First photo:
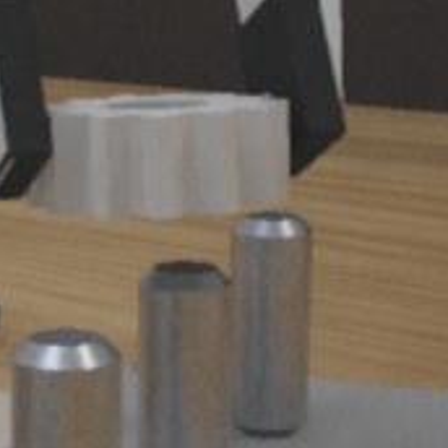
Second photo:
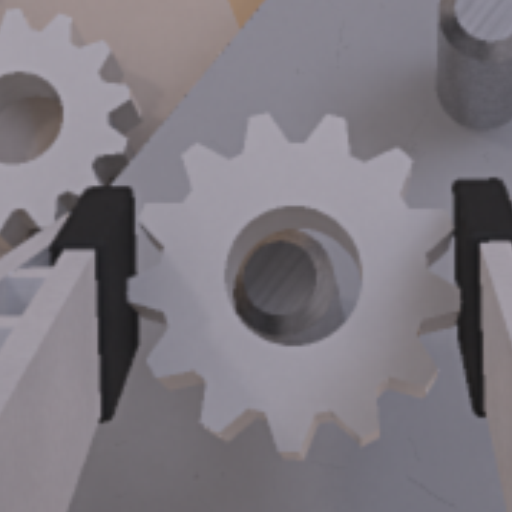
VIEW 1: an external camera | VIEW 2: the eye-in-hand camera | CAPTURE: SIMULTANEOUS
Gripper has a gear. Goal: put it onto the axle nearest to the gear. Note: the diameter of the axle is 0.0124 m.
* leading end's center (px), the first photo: [158, 200]
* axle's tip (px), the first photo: [185, 267]
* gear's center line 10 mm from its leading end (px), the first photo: [156, 123]
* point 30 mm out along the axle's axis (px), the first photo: [187, 36]
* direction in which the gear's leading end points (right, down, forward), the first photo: [0.04, 0.98, 0.18]
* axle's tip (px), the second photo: [280, 277]
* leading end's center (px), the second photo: [298, 293]
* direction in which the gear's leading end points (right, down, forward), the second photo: [0.07, 0.40, 0.91]
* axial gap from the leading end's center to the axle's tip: 8.5 mm
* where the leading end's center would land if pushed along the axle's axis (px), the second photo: [302, 307]
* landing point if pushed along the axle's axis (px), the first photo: [158, 263]
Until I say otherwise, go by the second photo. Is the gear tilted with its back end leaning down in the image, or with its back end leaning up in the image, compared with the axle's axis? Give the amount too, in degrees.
2.1 degrees down
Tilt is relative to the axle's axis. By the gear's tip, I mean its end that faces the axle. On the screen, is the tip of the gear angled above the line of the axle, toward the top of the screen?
Yes
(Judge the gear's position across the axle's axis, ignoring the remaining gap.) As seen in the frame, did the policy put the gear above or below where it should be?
Below
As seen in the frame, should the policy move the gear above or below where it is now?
Above
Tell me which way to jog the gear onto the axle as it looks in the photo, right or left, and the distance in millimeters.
Left, 2.5 millimeters
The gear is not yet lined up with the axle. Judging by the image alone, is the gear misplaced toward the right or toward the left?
Toward the right
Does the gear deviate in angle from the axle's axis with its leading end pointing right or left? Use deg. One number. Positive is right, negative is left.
-1.4
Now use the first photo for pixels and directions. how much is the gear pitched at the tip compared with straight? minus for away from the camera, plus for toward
+1.5°
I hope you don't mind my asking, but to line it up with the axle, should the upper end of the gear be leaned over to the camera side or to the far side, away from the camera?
Camera side
